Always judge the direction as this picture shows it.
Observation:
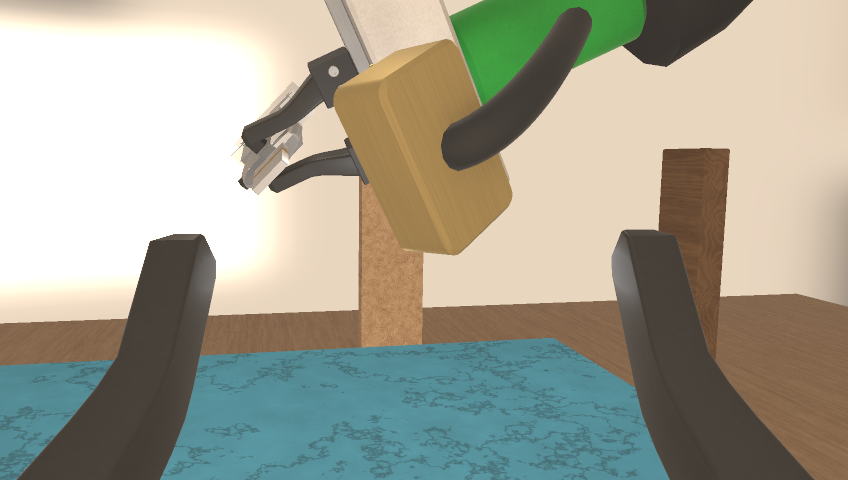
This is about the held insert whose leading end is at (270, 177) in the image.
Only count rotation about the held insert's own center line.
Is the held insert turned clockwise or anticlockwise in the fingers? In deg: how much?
21° anticlockwise
